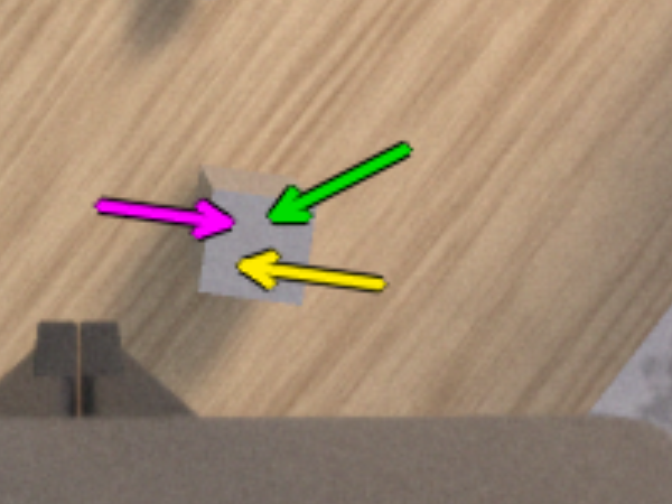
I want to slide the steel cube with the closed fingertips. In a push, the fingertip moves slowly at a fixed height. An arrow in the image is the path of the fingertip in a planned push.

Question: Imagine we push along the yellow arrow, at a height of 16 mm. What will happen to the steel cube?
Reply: It slides, and turns clockwise by about 45° (seen from above).
